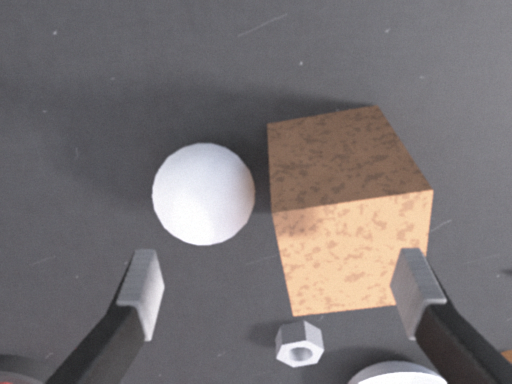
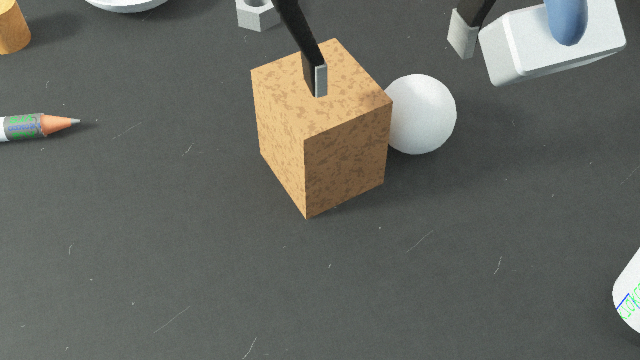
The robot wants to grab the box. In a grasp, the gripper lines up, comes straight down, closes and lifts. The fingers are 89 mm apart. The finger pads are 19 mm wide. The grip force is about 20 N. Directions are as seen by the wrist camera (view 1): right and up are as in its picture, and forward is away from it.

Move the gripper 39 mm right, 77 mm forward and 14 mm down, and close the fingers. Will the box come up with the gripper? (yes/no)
yes

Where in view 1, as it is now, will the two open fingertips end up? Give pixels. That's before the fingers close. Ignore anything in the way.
(260, 265) and (412, 264)

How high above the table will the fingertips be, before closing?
55 mm

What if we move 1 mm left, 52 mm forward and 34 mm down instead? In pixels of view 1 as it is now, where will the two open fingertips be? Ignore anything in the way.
(184, 313) and (355, 312)

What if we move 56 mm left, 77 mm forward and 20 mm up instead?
(98, 208) and (249, 207)

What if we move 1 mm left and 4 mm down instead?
(157, 280) and (391, 278)

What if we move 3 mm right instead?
(169, 268) and (403, 267)

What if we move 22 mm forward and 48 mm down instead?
(173, 368) and (375, 367)

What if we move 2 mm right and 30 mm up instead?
(166, 189) and (400, 187)

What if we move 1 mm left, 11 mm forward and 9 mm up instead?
(165, 241) and (382, 240)
